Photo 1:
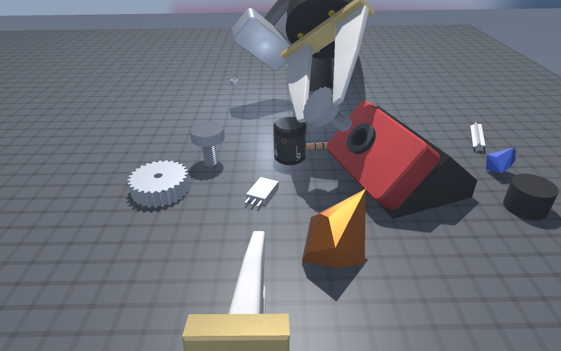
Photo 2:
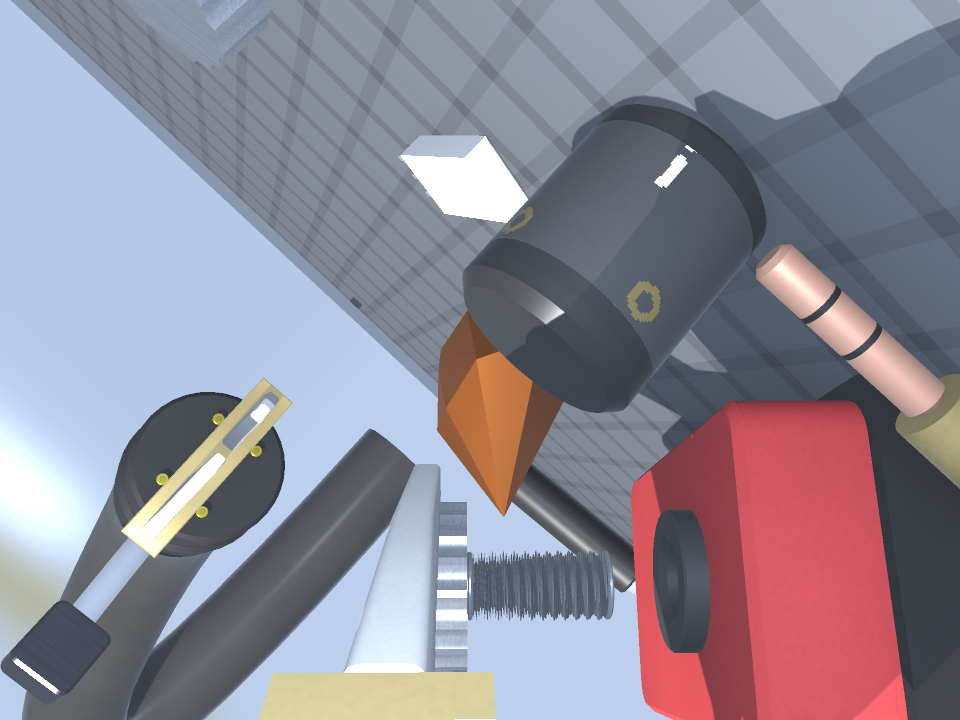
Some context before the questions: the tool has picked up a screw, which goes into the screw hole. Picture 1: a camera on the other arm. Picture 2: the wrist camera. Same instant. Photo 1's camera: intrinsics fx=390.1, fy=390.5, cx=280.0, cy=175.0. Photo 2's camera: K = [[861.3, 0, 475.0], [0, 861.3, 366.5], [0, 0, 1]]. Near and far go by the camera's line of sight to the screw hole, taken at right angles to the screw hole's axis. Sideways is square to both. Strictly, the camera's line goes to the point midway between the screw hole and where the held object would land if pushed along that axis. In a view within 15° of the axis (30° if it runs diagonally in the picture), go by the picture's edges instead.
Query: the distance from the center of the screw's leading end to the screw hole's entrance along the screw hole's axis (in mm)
11.9 mm
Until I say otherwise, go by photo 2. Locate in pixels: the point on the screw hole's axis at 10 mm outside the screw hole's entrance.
[612, 580]
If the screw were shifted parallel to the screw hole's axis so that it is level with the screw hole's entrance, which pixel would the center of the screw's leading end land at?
[677, 584]
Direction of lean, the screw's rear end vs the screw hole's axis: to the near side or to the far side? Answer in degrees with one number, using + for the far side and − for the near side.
0.0
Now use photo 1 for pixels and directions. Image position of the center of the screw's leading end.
[346, 125]
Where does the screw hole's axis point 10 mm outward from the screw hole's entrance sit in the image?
[351, 131]
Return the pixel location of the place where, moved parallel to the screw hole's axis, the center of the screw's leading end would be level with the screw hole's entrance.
[355, 132]
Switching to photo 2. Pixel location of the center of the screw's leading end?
[608, 584]
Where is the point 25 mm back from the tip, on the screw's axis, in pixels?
[464, 585]
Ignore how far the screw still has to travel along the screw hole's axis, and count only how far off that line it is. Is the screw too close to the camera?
Yes.
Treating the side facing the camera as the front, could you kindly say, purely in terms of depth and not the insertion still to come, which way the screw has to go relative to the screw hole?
Toward the back
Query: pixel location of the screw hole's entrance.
[667, 579]
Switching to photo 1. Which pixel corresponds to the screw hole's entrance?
[359, 137]
